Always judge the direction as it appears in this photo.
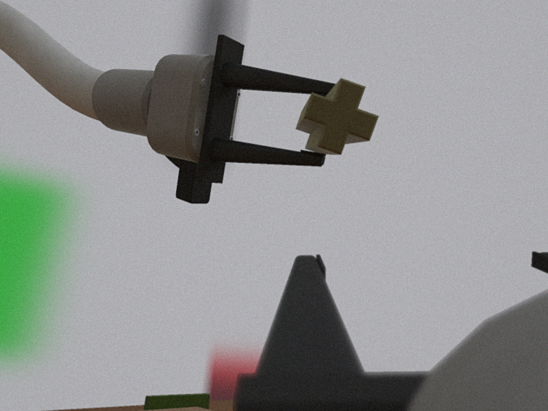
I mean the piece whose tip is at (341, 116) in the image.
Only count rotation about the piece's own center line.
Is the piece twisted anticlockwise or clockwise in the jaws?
clockwise

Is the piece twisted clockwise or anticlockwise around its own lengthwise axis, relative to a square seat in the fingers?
clockwise

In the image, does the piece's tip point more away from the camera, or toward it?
toward
